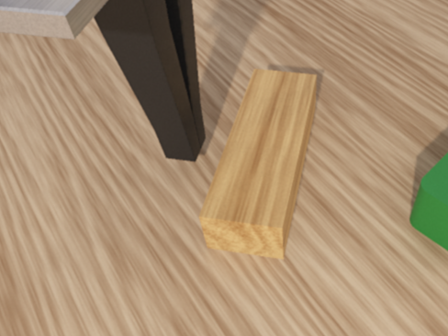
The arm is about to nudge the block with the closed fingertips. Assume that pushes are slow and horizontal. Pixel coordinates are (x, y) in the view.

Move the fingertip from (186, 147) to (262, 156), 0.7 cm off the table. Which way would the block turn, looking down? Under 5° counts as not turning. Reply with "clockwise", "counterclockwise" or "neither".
neither
